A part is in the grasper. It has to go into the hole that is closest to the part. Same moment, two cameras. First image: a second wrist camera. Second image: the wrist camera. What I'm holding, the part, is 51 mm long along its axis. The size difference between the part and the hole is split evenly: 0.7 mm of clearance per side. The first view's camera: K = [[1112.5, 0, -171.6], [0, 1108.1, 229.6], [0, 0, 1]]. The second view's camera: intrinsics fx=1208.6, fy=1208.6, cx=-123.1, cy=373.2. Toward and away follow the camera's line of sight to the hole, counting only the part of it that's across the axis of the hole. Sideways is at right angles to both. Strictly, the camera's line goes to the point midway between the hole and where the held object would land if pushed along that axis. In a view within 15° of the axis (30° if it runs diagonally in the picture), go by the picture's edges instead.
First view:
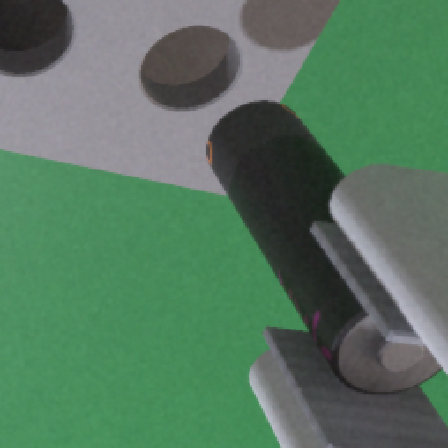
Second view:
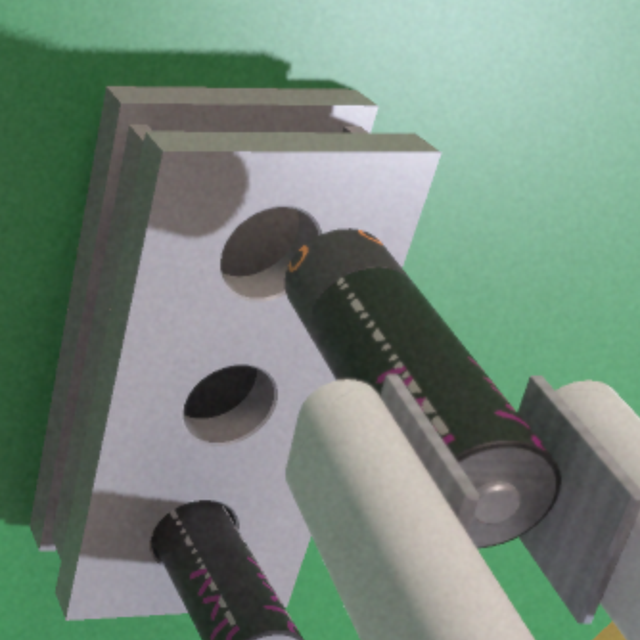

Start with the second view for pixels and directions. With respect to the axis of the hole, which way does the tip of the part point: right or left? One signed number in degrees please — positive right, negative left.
5
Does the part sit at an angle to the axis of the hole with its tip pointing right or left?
right
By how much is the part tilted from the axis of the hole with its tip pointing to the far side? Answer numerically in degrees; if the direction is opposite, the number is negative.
7
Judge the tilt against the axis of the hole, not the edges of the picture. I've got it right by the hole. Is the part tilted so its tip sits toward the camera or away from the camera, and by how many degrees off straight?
Tip away from the camera, 7°
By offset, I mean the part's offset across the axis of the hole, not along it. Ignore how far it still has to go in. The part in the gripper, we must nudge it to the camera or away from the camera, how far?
Away from the camera, 4.0 mm.
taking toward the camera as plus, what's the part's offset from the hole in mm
+4.0 mm
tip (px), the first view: [253, 142]
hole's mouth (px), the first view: [190, 69]
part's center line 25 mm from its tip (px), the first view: [314, 230]
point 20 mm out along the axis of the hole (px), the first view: [218, 141]
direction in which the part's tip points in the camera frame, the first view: [0.00, -0.54, 0.84]
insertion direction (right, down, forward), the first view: [0.04, -0.65, 0.76]
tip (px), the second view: [336, 274]
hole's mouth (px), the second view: [270, 254]
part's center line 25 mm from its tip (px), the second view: [402, 370]
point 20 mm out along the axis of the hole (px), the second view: [330, 321]
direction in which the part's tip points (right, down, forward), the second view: [0.00, -0.54, 0.84]
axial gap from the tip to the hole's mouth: 17.8 mm
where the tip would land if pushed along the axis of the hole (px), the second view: [281, 217]
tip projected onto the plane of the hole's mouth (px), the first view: [226, 78]
